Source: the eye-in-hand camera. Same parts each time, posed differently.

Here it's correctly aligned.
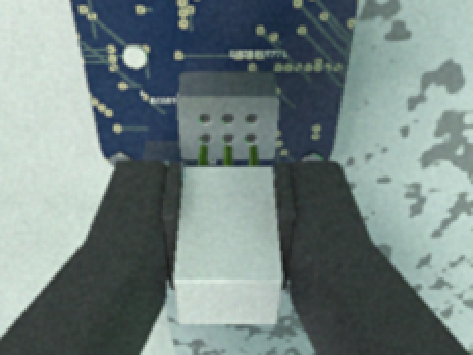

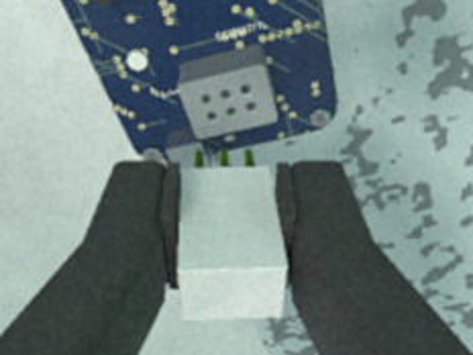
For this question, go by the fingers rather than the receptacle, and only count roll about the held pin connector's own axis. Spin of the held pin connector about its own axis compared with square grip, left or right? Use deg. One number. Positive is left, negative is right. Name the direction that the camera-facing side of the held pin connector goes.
0
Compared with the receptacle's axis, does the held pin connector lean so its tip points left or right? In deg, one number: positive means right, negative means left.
-2
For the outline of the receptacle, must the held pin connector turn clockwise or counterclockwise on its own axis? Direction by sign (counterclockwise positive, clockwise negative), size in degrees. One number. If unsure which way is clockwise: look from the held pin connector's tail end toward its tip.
15
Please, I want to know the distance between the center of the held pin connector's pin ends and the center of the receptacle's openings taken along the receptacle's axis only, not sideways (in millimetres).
26

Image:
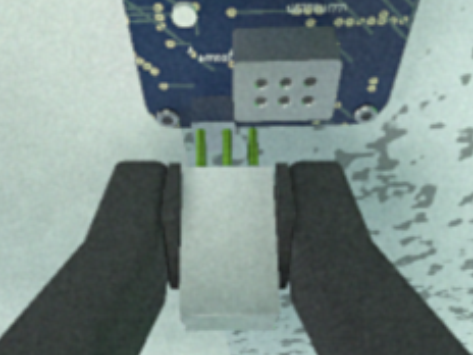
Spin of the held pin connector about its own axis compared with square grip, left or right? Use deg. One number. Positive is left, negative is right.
0
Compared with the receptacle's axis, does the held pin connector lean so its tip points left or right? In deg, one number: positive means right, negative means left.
0
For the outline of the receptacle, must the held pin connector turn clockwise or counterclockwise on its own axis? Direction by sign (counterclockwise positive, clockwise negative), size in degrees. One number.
2
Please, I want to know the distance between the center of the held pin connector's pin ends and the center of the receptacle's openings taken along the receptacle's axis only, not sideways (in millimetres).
11

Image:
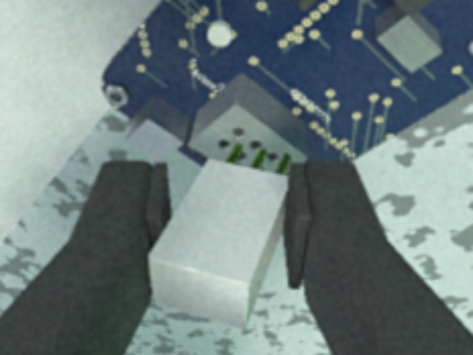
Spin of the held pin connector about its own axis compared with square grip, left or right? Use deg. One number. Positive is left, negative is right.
-2
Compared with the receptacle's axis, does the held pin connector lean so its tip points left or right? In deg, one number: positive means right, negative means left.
12
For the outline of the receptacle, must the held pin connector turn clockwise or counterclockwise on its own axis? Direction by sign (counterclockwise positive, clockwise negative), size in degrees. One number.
-41
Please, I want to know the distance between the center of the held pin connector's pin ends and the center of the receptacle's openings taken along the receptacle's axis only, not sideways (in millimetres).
8

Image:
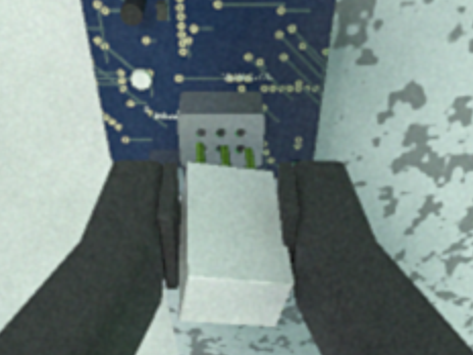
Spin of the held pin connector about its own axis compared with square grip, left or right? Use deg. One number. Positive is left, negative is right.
-11
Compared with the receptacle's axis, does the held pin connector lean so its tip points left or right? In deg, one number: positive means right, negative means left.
-3
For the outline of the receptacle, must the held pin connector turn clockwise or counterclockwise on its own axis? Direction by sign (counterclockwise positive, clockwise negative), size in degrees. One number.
11
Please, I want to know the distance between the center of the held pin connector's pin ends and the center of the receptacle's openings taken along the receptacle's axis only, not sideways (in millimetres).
25

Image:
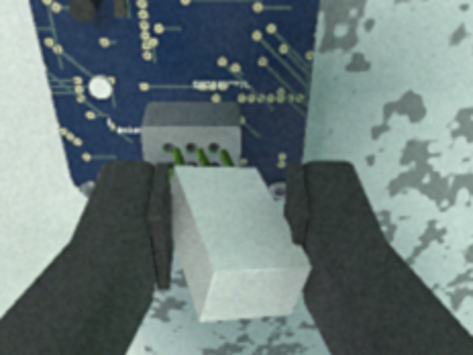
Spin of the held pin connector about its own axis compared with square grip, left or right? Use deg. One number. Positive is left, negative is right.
-13
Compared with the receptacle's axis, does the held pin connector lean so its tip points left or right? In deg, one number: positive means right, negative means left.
-17
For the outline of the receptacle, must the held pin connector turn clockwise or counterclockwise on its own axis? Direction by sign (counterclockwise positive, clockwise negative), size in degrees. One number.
13
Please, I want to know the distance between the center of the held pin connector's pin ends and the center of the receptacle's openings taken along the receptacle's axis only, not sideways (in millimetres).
9
